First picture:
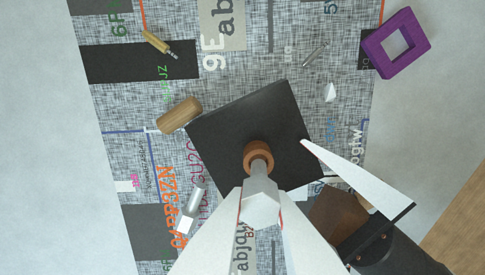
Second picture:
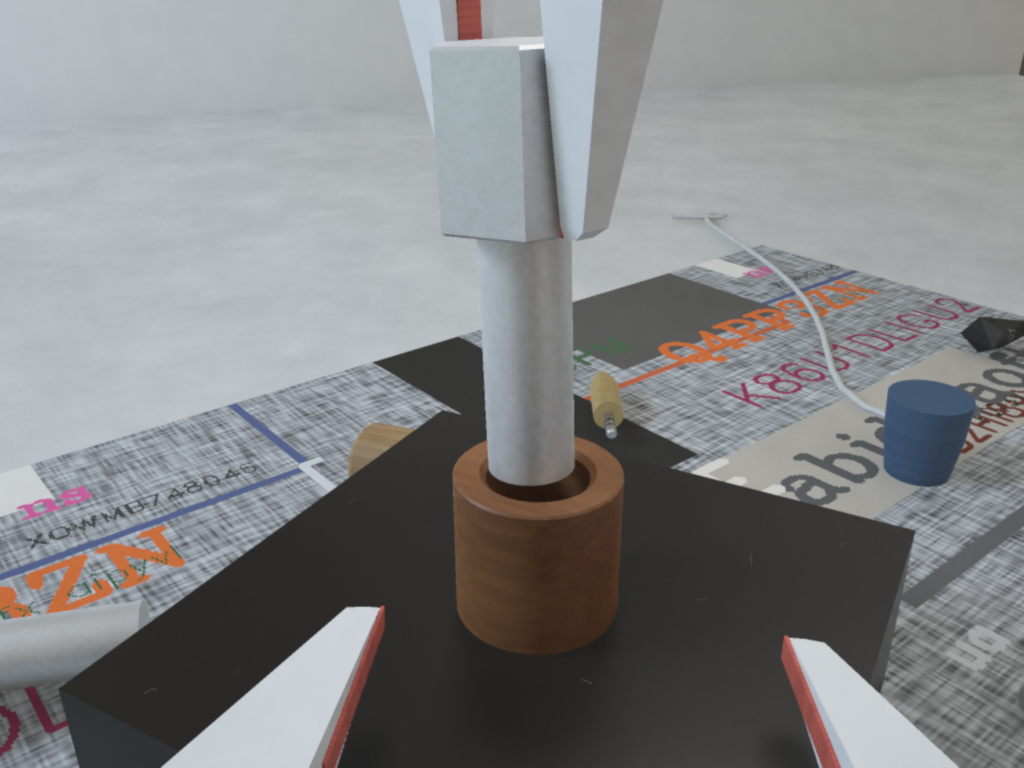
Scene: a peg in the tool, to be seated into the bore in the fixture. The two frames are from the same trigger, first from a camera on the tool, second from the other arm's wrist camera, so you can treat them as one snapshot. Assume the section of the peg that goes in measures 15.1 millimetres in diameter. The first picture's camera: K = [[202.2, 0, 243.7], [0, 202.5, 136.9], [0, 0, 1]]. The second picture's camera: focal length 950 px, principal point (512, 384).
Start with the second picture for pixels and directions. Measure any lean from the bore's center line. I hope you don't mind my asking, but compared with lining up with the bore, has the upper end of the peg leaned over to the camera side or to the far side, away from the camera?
Far side
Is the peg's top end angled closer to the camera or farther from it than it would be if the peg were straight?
It's angled farther from the camera.
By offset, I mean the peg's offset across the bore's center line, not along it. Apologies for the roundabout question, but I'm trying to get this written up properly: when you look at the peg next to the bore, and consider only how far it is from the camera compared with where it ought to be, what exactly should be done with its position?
Move it farther from the camera
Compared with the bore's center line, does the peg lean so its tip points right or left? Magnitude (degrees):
2° right
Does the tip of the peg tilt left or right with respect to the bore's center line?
right
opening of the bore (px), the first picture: (258, 163)
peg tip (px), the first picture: (258, 165)
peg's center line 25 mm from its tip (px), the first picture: (258, 178)
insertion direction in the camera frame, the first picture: [0.00, -0.29, 0.96]
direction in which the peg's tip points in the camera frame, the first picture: [0.06, -0.29, 0.96]
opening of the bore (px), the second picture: (538, 470)
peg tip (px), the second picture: (531, 465)
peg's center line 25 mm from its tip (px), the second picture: (527, 330)
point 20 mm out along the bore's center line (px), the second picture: (539, 367)
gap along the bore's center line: 1.6 mm
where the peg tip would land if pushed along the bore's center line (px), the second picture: (531, 472)
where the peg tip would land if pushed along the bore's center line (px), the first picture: (258, 165)
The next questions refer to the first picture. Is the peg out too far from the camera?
Yes
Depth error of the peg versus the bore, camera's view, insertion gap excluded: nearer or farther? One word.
farther
